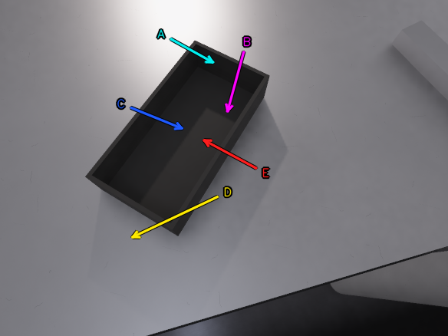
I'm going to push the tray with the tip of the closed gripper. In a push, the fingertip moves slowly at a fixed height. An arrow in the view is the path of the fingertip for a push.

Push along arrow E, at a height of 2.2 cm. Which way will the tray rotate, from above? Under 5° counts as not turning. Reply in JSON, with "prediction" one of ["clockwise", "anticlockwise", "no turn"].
{"prediction": "no turn"}
